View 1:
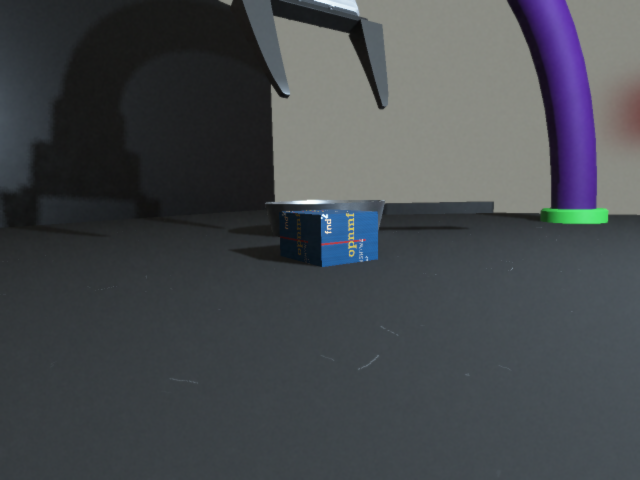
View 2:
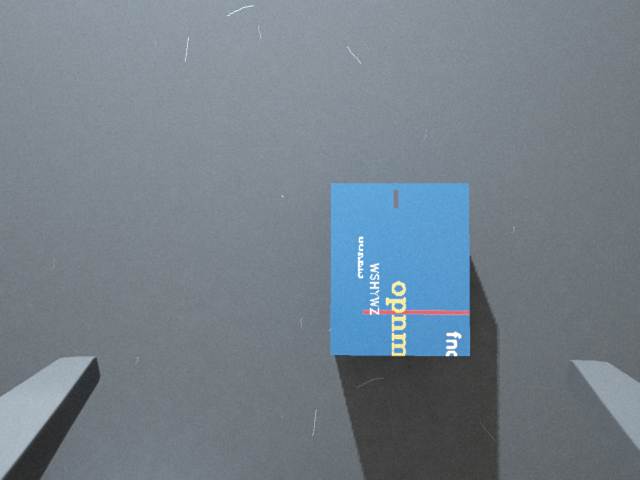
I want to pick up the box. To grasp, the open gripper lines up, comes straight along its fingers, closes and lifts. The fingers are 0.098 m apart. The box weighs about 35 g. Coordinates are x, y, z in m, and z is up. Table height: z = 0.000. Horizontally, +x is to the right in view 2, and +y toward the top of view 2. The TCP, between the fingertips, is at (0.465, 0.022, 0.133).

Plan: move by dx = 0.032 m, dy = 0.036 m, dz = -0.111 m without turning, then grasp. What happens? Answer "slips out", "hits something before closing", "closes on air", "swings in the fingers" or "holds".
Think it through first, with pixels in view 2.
Open fingertips: (291, 226) and (522, 226)
Their height above the table: 0.021 m
Way in: clear.
The fingers overlap it by 0.021 m from their tips.
Width at the pads: 0.054 m
Once gripped, the pads press on it head-on.
Weight: about 35 g
Center of mass: (393, 267)
The pads can hold that.
Answer: holds

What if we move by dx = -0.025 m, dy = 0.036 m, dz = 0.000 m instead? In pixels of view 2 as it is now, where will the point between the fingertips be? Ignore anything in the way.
(210, 195)

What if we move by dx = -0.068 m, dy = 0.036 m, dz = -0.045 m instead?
(105, 215)
